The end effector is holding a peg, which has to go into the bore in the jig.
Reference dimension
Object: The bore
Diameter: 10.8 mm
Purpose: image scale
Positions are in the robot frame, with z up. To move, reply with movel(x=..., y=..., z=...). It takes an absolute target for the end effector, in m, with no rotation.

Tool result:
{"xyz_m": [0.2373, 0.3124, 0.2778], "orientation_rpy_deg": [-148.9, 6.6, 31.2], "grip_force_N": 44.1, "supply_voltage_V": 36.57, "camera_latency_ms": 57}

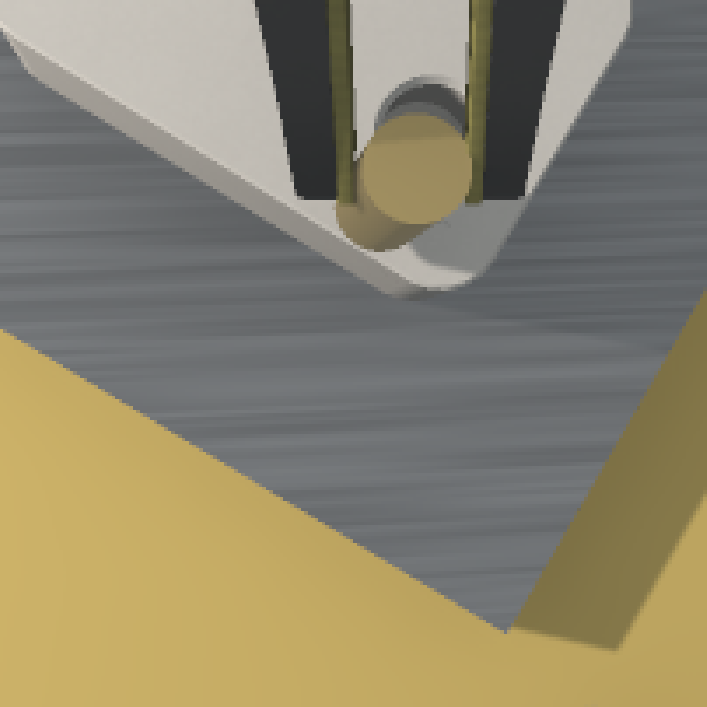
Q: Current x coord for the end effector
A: 0.2373 m
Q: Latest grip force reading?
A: 44.1 N
